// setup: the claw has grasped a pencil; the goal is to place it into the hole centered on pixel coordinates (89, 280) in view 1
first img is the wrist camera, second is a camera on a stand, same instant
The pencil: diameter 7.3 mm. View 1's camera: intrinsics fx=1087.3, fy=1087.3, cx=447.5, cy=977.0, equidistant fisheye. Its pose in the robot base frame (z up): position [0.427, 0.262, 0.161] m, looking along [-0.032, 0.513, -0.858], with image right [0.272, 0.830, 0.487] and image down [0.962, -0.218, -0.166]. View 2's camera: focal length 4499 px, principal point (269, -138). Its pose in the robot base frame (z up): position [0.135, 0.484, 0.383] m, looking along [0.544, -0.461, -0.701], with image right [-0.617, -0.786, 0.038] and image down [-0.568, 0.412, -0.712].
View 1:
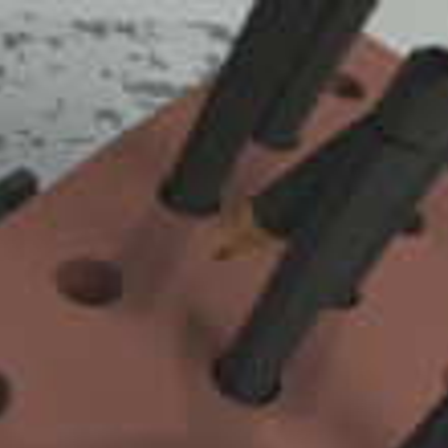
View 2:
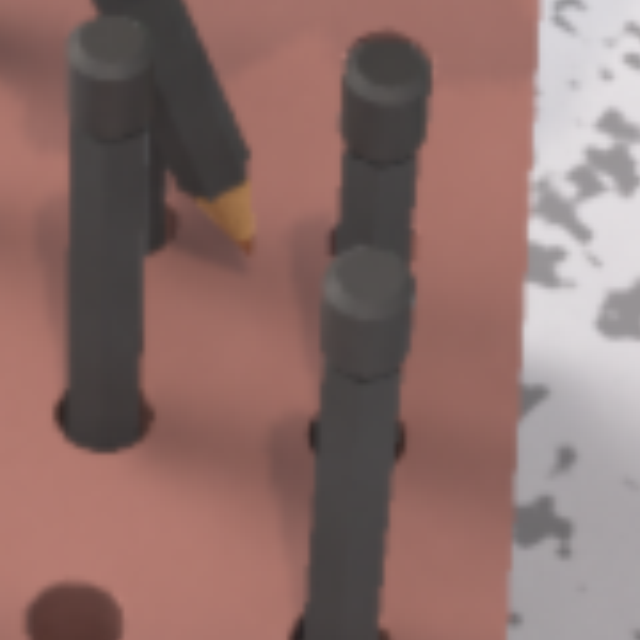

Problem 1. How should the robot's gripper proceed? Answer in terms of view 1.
Swing the pencil's back end 18° to the left and 6° away from the viewer, pivoting on its leading end. Shift the pencil 12.9 mm to the left and 4.0 mm toward the viewer. Then guide it straight in.
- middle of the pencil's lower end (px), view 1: (216, 259)
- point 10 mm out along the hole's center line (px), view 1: (111, 221)
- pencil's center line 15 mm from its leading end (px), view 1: (297, 197)
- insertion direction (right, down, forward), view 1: [-0.49, 0.17, 0.86]
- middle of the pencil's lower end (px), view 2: (250, 251)
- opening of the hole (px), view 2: (374, 242)
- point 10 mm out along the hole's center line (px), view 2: (380, 171)
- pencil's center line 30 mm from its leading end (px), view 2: (150, 27)
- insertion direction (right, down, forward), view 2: [-0.04, 0.71, 0.70]
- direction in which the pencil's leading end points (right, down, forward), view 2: [0.28, 0.70, 0.65]
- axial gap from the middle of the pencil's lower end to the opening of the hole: 6.3 mm
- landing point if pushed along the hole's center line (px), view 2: (247, 296)
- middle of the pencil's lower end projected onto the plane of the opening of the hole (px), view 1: (198, 293)
